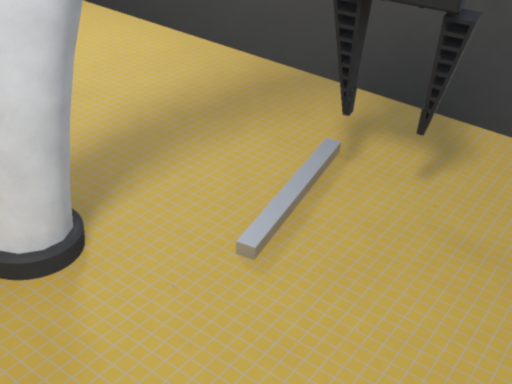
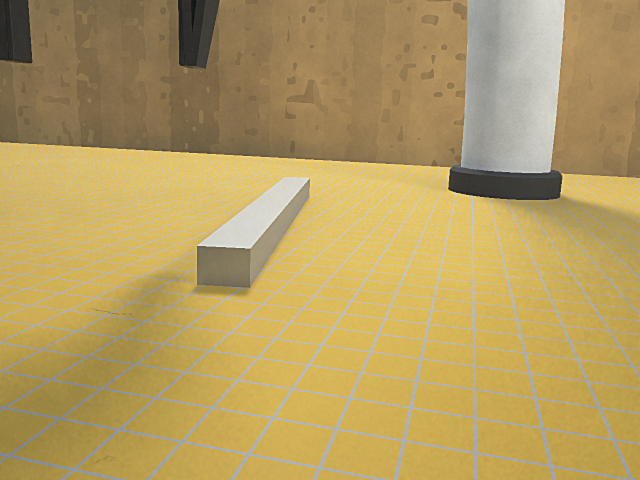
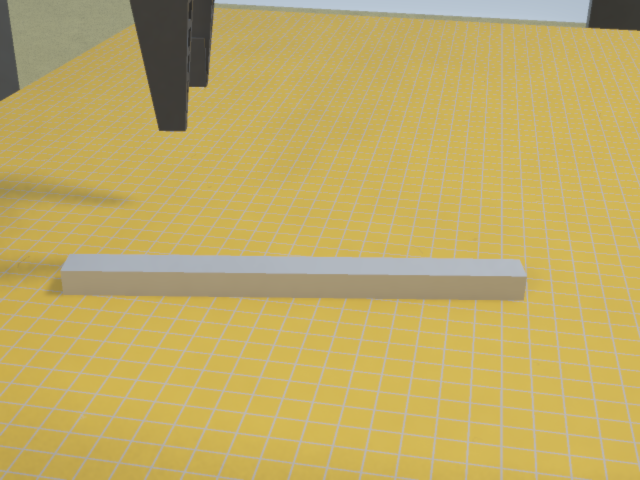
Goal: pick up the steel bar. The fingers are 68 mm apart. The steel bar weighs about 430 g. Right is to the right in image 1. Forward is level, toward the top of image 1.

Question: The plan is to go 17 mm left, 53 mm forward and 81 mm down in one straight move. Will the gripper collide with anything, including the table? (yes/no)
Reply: yes
